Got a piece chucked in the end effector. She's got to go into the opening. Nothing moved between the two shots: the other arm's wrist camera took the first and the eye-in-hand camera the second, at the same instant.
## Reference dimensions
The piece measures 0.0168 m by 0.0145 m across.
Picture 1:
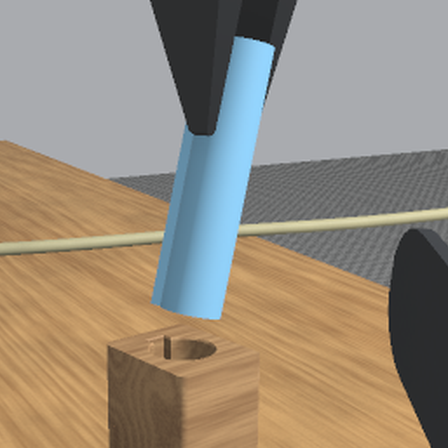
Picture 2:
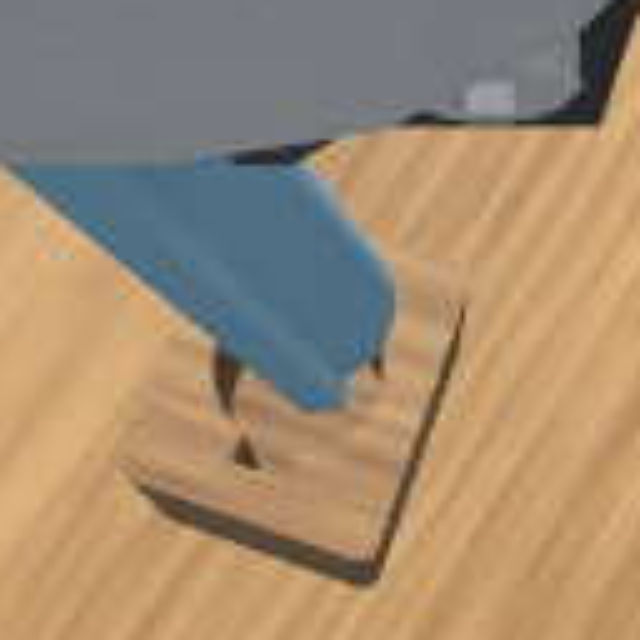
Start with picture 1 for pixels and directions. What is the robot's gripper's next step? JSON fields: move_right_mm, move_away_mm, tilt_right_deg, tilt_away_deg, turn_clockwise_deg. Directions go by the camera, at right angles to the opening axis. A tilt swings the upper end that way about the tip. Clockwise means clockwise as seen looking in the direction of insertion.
{"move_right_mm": -1.8, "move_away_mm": 3.5, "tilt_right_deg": -11, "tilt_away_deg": -11, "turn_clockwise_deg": 26}
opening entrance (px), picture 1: [182, 348]
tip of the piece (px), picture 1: [190, 312]
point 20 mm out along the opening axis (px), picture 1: [182, 269]
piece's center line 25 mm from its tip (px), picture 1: [210, 208]
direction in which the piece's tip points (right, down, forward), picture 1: [-0.18, 0.98, 0.09]
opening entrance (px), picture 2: [298, 368]
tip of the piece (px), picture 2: [317, 307]
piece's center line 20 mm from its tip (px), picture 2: [244, 232]
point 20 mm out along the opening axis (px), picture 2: [286, 319]
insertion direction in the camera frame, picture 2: [0.00, 0.30, 0.95]
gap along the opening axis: 10.4 mm
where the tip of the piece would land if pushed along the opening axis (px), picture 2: [321, 333]
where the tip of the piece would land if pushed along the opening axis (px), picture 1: [189, 353]
